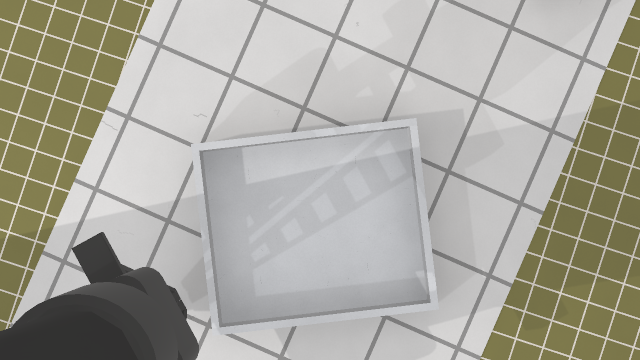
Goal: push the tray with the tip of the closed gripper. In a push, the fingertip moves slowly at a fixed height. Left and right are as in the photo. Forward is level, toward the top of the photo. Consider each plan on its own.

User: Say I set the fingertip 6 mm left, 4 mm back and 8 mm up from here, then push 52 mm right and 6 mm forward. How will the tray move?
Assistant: It slides, and turns counterclockwise by about 15° (seen from above).

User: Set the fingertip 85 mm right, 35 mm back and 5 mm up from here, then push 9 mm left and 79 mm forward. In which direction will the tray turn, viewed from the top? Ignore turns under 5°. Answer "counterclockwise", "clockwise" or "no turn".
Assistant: no turn

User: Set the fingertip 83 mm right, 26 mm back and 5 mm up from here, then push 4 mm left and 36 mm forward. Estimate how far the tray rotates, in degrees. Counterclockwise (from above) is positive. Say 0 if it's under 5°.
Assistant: 0

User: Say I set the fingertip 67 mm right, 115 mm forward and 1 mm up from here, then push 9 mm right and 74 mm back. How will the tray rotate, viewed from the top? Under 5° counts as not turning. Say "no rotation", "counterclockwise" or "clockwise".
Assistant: no rotation

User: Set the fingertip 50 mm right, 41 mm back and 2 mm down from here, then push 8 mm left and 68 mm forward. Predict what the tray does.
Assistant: It slides, and turns clockwise by about 25° (seen from above).

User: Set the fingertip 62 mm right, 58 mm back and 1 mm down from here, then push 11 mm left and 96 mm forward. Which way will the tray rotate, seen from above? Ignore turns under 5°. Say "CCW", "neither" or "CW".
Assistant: CW

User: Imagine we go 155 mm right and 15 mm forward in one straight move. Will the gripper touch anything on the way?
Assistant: Yes

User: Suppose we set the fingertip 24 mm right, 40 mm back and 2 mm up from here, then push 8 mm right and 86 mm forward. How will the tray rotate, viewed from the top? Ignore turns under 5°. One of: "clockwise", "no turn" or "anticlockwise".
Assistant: clockwise

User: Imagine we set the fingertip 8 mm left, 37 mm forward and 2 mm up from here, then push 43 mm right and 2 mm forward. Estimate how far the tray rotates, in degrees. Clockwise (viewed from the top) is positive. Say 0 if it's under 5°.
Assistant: 0

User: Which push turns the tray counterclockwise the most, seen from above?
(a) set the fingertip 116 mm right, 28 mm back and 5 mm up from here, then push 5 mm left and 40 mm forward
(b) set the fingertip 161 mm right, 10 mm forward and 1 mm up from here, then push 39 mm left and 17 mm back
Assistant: (a)
